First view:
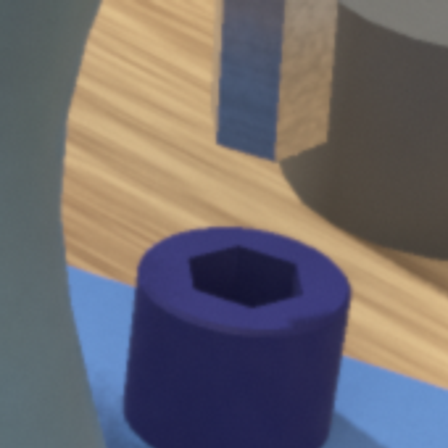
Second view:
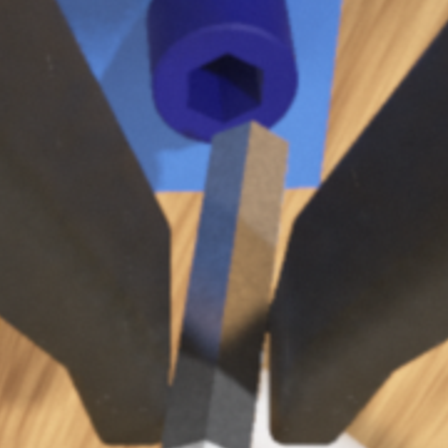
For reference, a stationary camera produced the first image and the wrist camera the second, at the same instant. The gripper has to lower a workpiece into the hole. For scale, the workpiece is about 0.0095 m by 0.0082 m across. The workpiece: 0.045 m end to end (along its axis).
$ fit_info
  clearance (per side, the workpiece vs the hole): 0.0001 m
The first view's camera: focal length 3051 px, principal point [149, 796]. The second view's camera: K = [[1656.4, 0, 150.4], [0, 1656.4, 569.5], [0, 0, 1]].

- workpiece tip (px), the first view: [267, 130]
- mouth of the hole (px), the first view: [245, 276]
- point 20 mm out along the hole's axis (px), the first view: [278, 32]
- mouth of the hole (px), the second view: [225, 88]
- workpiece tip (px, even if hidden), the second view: [250, 152]
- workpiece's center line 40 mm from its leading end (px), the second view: [209, 435]
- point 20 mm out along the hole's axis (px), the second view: [240, 211]
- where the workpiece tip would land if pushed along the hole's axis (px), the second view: [241, 85]
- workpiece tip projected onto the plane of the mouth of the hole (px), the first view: [249, 265]
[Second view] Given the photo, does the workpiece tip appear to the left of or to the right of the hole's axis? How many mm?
right, 1.8 mm
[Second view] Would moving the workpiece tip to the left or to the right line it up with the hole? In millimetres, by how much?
left, 1.8 mm
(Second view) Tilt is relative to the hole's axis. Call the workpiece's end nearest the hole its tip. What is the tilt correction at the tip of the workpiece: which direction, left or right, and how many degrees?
Left, 10°
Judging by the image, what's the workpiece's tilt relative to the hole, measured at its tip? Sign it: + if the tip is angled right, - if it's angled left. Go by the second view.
10°
